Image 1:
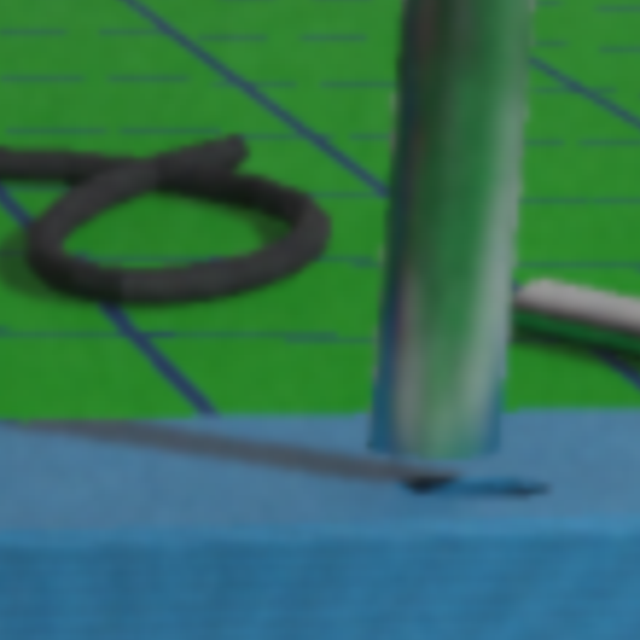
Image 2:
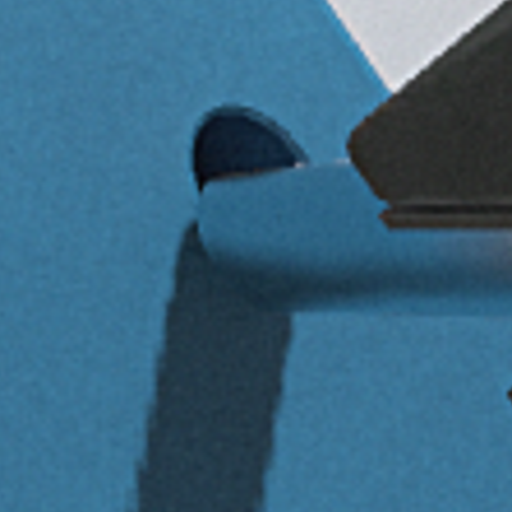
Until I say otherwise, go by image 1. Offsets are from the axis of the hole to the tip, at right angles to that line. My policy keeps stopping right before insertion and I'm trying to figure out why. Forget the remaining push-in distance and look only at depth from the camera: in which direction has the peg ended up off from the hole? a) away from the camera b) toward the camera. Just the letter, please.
a
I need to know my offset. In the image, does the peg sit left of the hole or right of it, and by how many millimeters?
Left of it, 3.4 mm
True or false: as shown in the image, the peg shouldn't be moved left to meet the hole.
True
